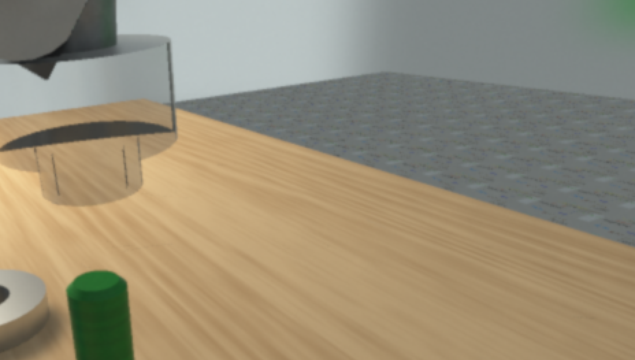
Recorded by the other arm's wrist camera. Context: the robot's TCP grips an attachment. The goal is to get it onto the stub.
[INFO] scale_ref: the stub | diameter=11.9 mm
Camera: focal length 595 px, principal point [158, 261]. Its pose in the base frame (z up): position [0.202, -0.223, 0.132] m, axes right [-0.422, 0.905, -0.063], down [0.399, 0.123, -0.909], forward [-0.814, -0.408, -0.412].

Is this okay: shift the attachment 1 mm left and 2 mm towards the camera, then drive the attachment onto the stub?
No. Tilt the attachment's top 2 deg away from the camera, pivoting on its bottom. Then make that move, and slide it straight on.

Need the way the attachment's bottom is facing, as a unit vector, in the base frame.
[-0.04, 0.00, -1.00]

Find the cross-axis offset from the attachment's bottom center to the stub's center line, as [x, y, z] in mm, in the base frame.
[2.2, -0.2, 0.0]

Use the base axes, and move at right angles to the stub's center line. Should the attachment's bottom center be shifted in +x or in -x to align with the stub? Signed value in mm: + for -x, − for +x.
-2

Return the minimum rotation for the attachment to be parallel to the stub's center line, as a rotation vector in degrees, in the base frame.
[0, -2, 0]
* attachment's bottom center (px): [92, 188]
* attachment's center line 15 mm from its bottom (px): [81, 105]
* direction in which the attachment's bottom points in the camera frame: [0.08, 0.89, 0.45]
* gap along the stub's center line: 18 mm
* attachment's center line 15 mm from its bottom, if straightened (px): [83, 104]
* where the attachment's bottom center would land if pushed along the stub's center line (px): [102, 275]
